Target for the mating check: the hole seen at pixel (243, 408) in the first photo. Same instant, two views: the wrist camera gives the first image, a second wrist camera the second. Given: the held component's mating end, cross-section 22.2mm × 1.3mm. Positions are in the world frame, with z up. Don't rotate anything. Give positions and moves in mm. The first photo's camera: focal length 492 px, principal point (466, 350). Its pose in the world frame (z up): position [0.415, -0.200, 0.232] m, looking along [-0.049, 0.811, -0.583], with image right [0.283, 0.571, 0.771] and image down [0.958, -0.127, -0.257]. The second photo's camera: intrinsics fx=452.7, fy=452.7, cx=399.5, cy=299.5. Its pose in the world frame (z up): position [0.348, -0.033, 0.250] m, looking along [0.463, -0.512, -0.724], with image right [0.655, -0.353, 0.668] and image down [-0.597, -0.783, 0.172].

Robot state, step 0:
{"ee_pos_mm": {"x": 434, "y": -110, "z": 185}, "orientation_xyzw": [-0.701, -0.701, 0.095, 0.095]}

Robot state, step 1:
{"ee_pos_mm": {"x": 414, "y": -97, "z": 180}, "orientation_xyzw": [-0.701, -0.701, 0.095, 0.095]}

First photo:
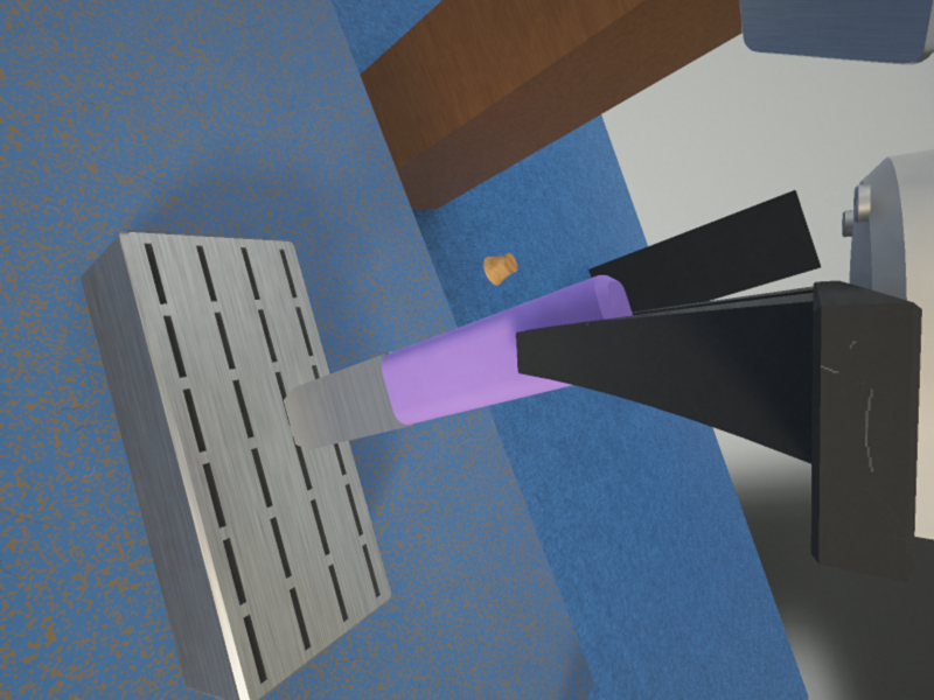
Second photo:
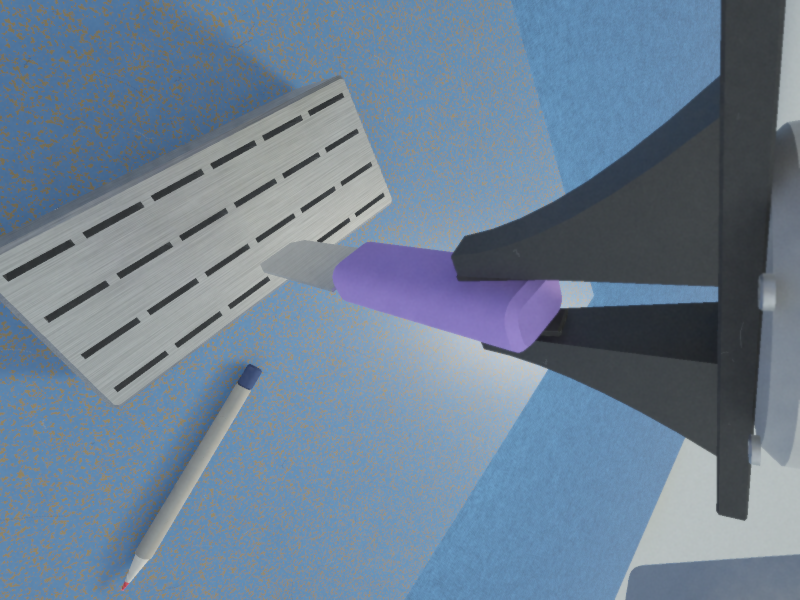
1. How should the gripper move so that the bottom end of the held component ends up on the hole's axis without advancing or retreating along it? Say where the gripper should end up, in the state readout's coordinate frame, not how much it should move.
{"x": 403, "y": -97, "z": 180}

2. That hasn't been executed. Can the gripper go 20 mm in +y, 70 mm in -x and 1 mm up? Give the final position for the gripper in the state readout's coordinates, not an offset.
{"x": 344, "y": -77, "z": 181}

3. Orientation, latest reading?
[-0.701, -0.701, 0.095, 0.095]
